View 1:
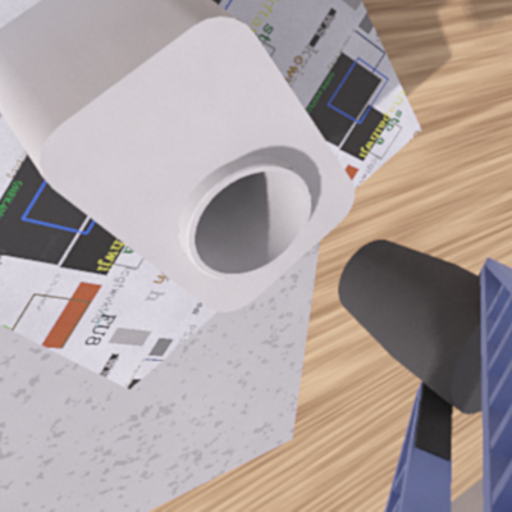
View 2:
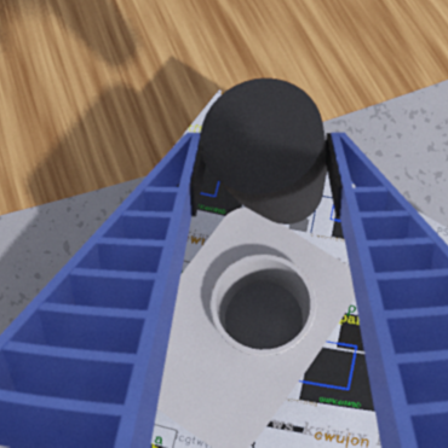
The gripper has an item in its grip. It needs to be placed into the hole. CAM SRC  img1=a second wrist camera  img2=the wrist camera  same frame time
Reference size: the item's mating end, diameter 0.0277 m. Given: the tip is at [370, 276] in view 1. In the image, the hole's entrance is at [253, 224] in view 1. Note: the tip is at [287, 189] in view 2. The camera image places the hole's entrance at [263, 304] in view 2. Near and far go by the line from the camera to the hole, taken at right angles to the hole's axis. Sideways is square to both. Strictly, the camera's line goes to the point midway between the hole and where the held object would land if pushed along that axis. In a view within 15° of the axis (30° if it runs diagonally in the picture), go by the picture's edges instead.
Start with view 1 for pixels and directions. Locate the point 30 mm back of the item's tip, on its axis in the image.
[450, 326]
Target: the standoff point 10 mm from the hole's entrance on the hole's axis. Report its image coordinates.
[275, 246]
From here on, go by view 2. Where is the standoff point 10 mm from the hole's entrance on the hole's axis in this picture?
[263, 299]
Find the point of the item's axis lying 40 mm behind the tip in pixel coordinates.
[264, 141]
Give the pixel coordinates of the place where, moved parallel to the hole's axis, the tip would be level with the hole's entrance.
[286, 200]
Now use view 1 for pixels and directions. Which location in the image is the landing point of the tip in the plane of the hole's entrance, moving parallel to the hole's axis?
[345, 253]
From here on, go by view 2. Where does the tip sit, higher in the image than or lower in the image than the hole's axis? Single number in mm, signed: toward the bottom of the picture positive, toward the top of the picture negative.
-33
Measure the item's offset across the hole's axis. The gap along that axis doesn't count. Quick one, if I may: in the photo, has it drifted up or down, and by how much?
Up, 33 mm
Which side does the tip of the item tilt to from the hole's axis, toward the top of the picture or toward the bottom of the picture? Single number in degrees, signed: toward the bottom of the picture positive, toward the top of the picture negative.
-0.6
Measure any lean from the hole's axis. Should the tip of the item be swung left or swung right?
It should be swung left.
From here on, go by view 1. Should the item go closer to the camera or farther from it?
Closer
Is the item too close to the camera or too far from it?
Too far
